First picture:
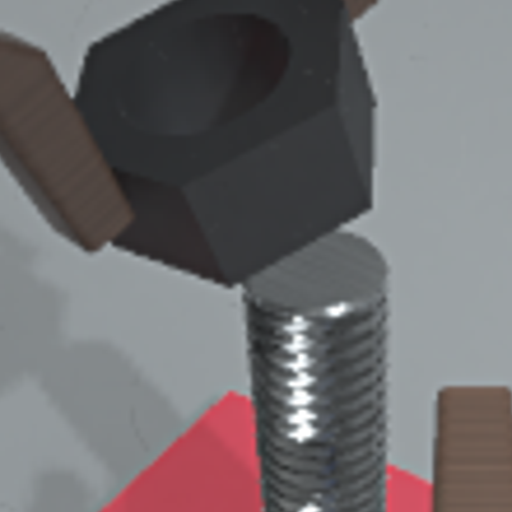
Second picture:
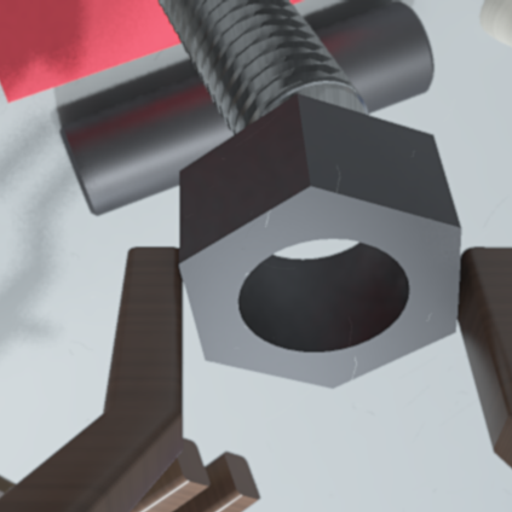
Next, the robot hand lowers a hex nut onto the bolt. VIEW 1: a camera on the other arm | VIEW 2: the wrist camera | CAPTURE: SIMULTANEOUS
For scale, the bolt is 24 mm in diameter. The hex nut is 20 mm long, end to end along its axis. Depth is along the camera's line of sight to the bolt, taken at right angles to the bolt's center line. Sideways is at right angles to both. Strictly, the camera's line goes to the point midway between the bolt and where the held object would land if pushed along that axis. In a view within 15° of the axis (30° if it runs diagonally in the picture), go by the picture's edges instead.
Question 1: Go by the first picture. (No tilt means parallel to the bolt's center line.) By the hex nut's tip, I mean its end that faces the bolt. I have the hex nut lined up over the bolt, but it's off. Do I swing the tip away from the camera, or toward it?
Toward the camera.

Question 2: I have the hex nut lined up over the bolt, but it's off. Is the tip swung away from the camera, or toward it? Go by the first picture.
Away from the camera.

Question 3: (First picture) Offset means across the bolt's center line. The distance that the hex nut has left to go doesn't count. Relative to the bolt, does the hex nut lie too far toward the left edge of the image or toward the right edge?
It lies too far toward the left edge.

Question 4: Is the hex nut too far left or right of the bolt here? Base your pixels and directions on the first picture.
left

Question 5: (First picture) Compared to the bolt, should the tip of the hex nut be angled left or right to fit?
Left.

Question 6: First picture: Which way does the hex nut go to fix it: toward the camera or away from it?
Away from the camera, 2.8 mm.
